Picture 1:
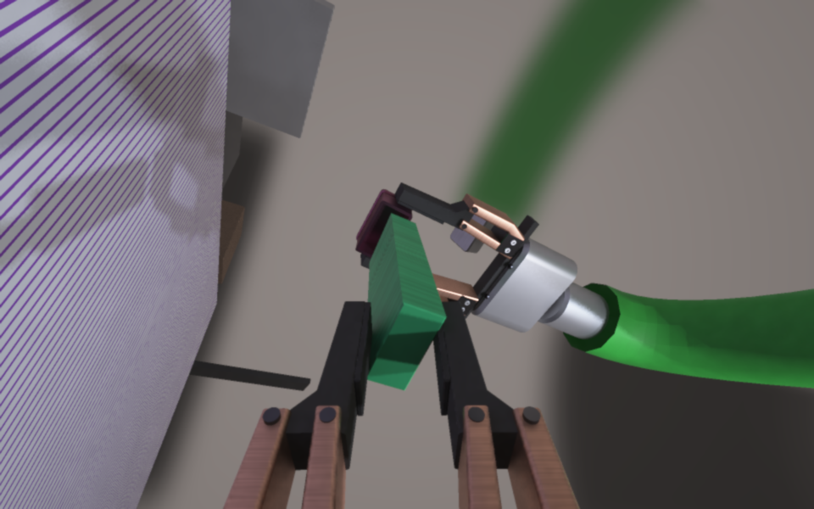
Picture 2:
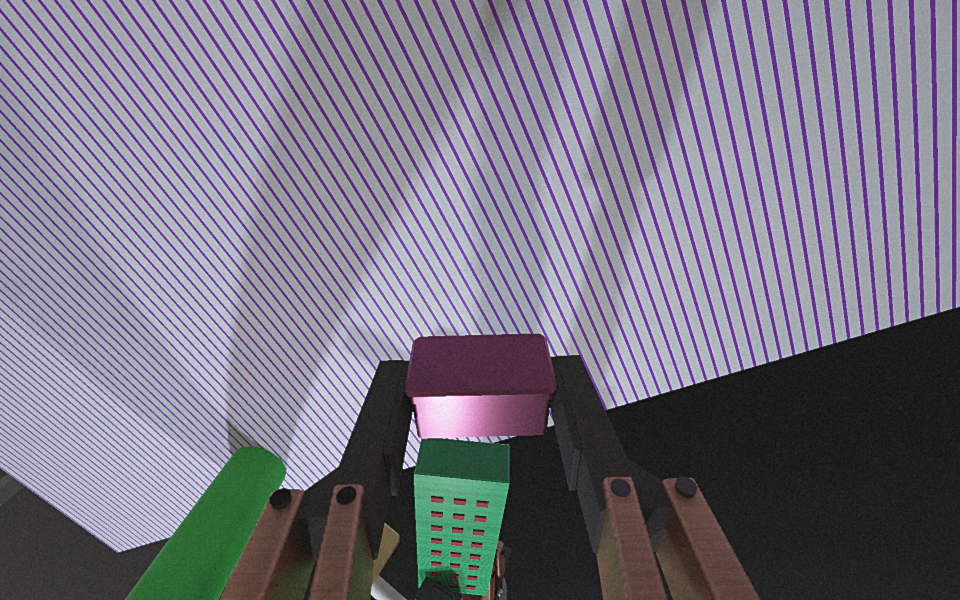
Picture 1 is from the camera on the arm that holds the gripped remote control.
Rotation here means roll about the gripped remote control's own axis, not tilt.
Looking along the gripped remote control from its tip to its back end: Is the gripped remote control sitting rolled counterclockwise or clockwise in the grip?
counterclockwise
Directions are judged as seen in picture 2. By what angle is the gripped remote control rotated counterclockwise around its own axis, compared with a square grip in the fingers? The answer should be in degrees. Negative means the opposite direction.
24
